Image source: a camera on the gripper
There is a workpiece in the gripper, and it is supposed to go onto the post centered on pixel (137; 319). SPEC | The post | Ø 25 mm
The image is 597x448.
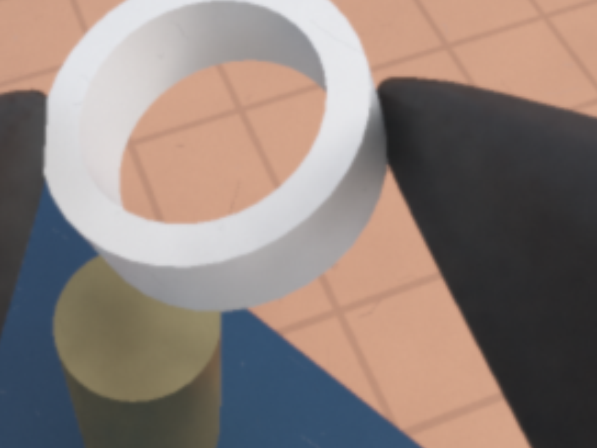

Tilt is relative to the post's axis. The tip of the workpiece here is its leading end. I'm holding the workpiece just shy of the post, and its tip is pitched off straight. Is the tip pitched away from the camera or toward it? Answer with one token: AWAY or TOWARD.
AWAY
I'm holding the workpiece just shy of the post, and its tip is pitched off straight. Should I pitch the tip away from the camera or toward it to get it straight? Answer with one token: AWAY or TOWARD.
TOWARD
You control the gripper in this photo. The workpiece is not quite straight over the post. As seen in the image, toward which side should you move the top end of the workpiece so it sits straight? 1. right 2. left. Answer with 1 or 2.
1
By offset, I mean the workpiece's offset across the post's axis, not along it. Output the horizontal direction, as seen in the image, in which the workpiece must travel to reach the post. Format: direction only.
left
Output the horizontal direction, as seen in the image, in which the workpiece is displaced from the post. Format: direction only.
right
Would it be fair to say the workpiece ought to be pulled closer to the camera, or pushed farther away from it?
pulled
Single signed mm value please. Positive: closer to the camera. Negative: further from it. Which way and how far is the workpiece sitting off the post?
-16
